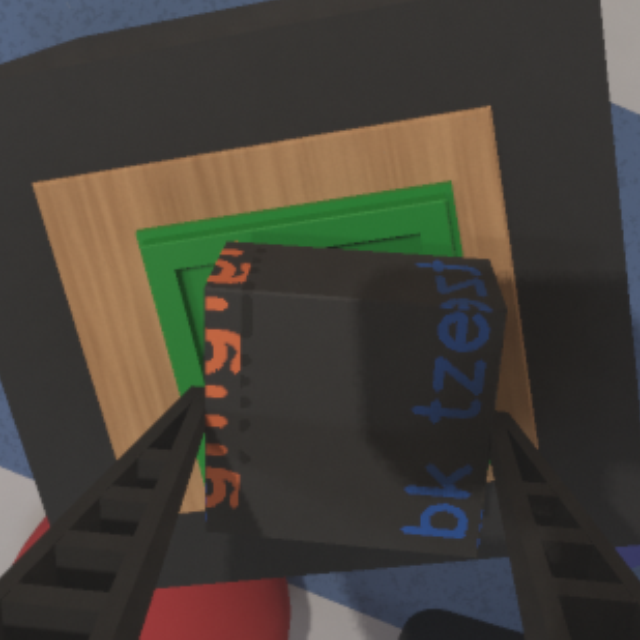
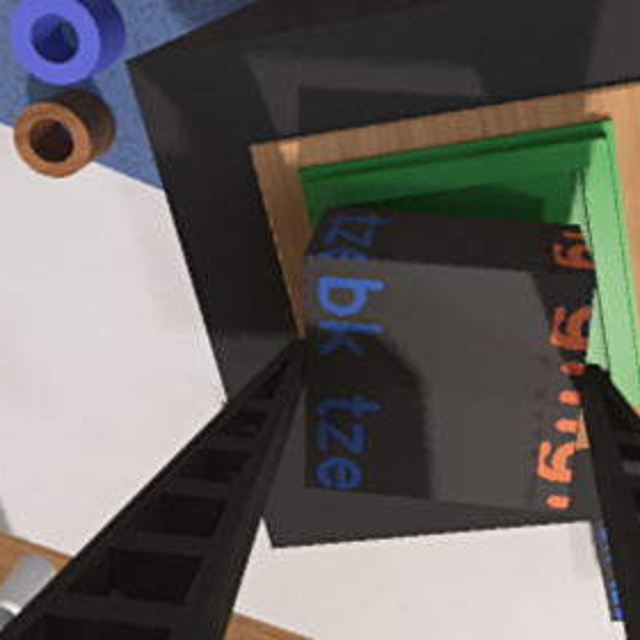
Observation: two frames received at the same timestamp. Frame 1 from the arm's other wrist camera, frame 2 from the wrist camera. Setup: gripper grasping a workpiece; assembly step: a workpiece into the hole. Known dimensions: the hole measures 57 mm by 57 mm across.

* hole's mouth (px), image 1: [318, 361]
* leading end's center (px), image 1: [349, 364]
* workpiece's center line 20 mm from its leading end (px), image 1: [346, 421]
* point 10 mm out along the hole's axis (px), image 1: [315, 387]
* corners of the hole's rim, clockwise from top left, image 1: [174, 269], [419, 233], [457, 450], [228, 475]
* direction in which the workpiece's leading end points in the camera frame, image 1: [0.08, -0.26, 0.96]
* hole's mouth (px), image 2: [477, 297]
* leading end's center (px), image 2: [444, 325]
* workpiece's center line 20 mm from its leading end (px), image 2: [441, 381]
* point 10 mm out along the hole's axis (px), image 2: [478, 321]
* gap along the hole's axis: 6 mm
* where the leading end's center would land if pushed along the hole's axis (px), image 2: [445, 310]
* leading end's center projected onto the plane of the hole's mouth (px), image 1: [350, 348]
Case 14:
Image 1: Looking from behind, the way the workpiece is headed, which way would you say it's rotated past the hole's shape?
Clockwise.
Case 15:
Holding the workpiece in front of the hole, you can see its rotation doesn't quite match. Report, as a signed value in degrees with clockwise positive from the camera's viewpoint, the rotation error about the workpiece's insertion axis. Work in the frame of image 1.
+13 degrees
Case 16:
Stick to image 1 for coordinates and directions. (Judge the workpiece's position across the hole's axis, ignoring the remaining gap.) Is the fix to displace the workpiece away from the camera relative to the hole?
Yes
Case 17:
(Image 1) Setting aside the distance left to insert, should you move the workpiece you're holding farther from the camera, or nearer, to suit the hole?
Farther
